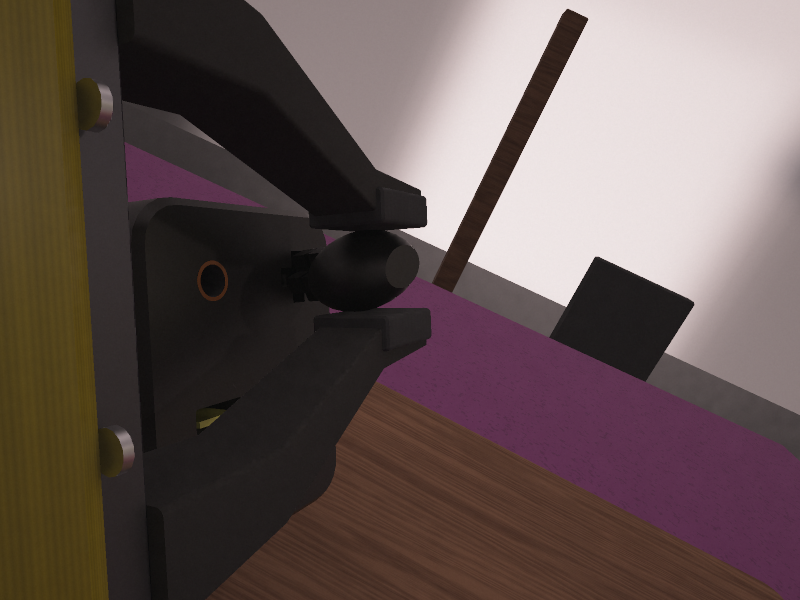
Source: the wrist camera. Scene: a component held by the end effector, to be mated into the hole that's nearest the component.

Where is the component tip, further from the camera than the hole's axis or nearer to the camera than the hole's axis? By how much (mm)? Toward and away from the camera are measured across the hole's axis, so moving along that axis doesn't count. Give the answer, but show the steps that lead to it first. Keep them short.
Tip at (304, 276), hole at (297, 276)
Gap along the axis ≈ 1.7 mm
Pushed straight in, it lands at (299, 276)
Its miss has a component of 1.3 px further from the camera
Scale that way ≈ 2.5 px/mm
Offset = 1.3 / 2.5 = 0.5 mm
Answer: Further, 0.5 mm
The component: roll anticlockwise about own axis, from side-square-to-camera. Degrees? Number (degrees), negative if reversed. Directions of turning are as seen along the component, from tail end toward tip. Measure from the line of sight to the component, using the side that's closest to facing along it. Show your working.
Across its tip, its midline runs from (296, 254) to (313, 296)
Square to the camera, that would run from (302, 252) to (307, 299)
So it's rolled about 20° anticlockwise
Answer: +20
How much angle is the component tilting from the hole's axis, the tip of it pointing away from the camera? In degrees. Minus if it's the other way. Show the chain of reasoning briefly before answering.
If it were straight, the component would be seen about 53° from end-on
It's seen about 41° from end-on
Its tail end leans 53 - 41 = 12° nearer to the camera, so its tip points further from the camera
Answer: +12
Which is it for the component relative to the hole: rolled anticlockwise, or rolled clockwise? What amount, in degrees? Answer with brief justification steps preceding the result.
Across its tip, its midline runs from (296, 254) to (313, 296)
Matched to the hole, that would run from (303, 252) to (306, 299)
So it's rolled about 22° anticlockwise
Answer: Anticlockwise, 22 degrees
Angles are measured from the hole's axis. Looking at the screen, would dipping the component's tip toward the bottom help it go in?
No
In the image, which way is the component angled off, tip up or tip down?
Tip down
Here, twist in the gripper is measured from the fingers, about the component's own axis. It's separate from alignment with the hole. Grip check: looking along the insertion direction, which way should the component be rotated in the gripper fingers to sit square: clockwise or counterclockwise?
Clockwise
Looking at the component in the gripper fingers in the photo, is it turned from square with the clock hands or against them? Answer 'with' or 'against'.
against
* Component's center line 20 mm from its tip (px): (363, 270)
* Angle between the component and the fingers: 78 degrees
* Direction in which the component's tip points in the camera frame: [-0.76, 0.04, 0.65]
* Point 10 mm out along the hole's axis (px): (331, 275)
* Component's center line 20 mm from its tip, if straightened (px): (374, 273)
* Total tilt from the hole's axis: 12 degrees
